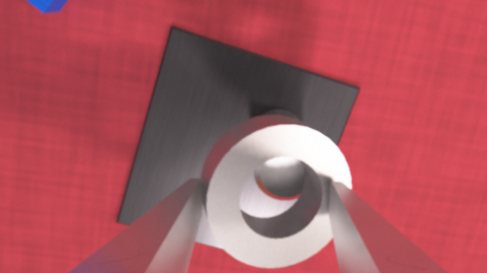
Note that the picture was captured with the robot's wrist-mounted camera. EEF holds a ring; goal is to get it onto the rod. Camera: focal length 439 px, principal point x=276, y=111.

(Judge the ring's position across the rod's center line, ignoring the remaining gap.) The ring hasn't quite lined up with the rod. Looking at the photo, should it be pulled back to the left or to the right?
It should be pulled back to the right.
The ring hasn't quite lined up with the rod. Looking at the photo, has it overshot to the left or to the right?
It has overshot to the left.
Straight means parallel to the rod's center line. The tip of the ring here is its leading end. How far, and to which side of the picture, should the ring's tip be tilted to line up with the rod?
12.3° to the right
